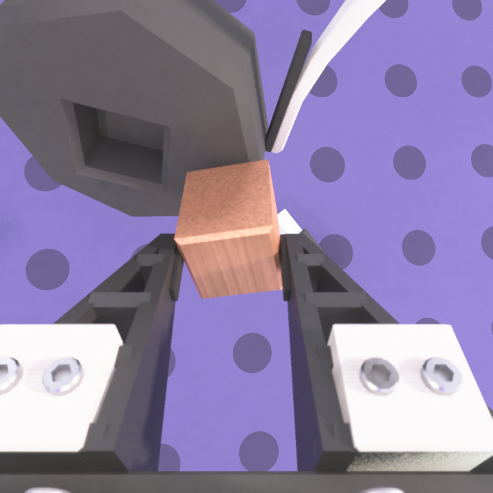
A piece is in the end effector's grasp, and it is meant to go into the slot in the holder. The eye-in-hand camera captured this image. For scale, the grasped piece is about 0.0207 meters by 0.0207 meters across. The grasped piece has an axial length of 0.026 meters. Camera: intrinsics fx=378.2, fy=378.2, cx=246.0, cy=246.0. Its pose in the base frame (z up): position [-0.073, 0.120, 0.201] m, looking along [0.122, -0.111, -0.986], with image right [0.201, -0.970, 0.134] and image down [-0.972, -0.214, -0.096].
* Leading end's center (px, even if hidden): [235, 195]
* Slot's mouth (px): [119, 152]
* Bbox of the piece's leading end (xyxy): [192, 161, 274, 225]
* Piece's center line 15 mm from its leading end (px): [234, 234]
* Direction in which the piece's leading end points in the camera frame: [0.00, -0.71, 0.70]
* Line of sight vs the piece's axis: 37.8°
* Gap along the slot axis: 4.1 mm
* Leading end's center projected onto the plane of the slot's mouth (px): [237, 184]
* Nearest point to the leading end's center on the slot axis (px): [114, 163]
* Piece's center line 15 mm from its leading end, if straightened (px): [227, 241]

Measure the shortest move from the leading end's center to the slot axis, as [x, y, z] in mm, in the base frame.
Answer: [0.6, 32.2, 1.2]

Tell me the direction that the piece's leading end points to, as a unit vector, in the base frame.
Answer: [0.78, 0.07, -0.62]

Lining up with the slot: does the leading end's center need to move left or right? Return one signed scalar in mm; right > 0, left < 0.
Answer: -32.1

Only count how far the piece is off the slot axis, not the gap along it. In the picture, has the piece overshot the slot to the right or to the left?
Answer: It has overshot to the right.

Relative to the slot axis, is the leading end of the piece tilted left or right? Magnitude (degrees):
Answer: 2.6° left

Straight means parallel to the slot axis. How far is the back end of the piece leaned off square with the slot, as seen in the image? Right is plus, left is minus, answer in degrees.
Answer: 2.6°

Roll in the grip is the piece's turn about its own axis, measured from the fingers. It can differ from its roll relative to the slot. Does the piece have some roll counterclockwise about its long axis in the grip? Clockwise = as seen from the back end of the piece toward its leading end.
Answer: Yes

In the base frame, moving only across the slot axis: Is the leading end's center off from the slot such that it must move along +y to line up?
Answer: Yes

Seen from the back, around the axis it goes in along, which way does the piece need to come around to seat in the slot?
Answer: Clockwise

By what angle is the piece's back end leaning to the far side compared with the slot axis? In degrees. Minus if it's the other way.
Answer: -12.9

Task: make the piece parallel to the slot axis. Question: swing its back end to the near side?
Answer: No

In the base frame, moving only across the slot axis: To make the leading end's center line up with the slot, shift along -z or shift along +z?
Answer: +z

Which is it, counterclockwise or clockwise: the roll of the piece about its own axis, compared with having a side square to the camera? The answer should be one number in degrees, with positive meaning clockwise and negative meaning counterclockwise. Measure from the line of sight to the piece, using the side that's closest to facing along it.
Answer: -13.2
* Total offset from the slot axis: 32.2 mm
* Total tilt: 13.2°
